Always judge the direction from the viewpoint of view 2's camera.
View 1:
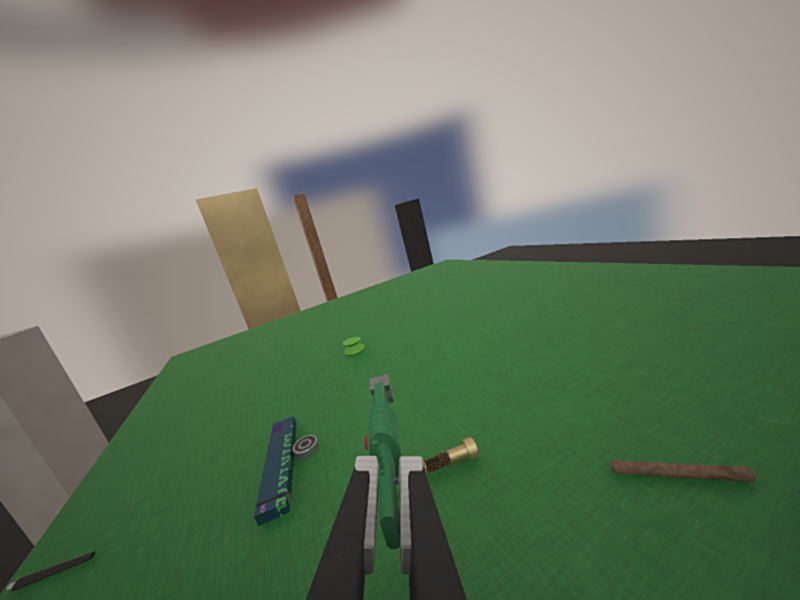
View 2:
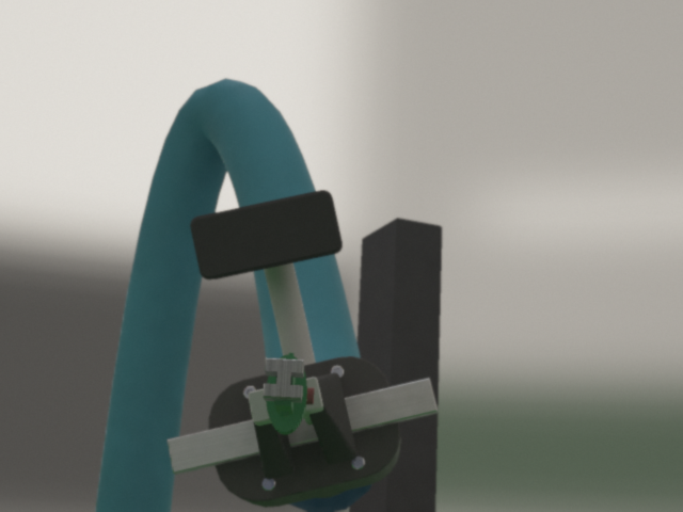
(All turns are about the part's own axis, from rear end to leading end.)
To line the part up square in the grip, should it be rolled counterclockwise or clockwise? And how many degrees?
counterclockwise, 16 deg
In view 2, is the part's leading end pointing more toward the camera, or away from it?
toward
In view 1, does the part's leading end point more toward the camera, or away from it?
away
